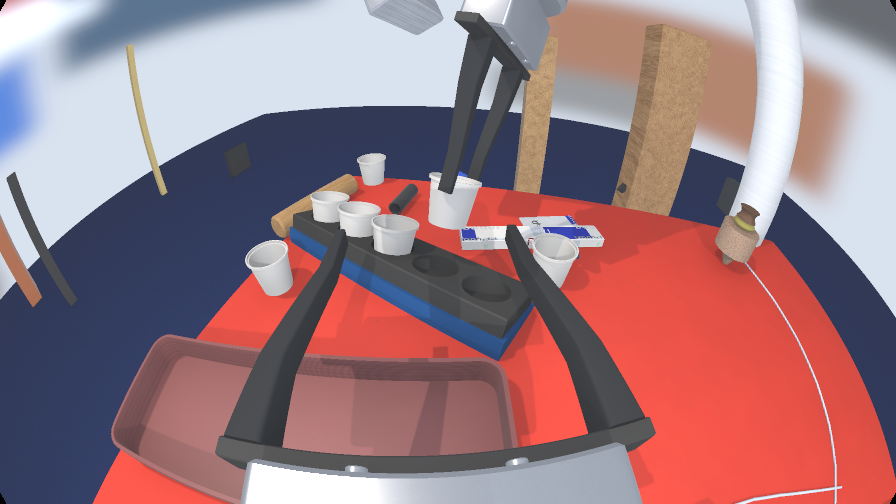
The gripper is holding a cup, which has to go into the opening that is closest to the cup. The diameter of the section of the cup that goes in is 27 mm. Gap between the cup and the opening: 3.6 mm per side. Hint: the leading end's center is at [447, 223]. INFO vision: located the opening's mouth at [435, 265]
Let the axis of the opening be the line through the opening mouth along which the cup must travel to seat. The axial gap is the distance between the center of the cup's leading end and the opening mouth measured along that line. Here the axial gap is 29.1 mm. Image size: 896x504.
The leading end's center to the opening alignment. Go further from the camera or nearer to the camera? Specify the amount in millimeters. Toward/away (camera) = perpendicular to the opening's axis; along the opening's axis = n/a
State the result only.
10 mm nearer

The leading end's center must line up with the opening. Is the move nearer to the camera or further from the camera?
nearer

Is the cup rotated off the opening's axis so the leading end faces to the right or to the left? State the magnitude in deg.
1° left

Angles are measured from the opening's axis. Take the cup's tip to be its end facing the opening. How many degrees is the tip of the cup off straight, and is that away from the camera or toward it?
3°, toward the camera
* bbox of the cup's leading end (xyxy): [428, 217, 465, 229]
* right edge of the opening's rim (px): [459, 269]
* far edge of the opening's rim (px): [437, 255]
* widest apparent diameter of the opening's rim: 48 px
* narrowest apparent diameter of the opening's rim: 21 px
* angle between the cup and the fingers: 6°
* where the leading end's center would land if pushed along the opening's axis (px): [440, 259]
